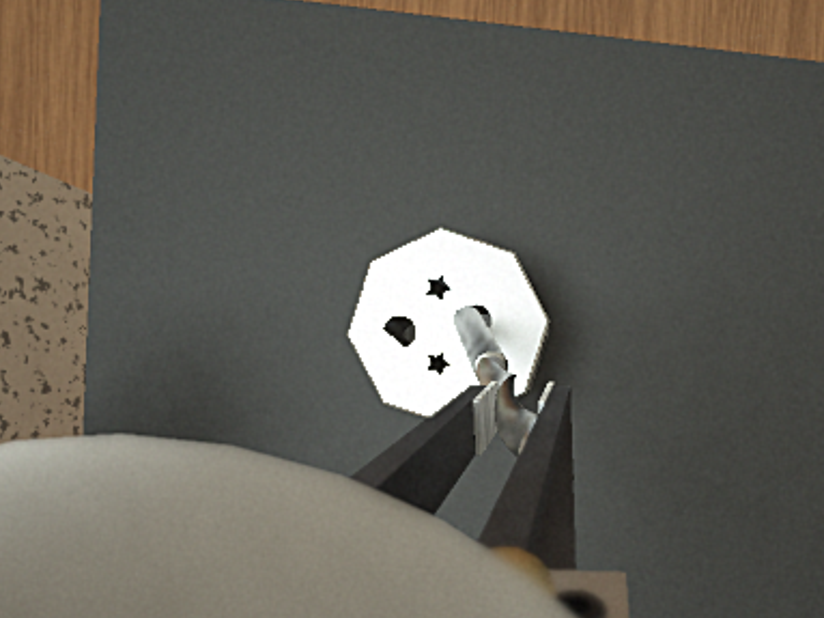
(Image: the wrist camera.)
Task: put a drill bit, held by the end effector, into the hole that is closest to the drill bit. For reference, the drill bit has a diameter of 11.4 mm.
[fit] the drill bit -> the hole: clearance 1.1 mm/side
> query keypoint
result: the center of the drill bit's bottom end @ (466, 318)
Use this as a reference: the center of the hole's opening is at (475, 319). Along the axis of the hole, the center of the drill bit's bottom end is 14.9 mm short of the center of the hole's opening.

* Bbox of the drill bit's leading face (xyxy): [455, 307, 478, 329]
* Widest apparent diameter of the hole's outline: 32 px
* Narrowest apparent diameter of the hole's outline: 31 px
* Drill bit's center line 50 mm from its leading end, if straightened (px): (441, 298)
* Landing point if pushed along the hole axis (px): (472, 323)

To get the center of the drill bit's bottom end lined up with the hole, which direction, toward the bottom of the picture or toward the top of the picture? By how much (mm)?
Up, 1 mm

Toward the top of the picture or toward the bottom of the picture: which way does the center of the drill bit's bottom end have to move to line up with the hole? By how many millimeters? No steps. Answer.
Up, 1 mm

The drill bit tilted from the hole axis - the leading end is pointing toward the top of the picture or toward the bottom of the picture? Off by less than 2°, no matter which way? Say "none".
Up

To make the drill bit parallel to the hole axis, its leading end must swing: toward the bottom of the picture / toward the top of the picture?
Down
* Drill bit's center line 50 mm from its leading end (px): (488, 362)
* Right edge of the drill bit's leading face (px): (478, 318)

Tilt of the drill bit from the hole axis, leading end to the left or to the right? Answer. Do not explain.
Left
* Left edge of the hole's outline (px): (460, 319)
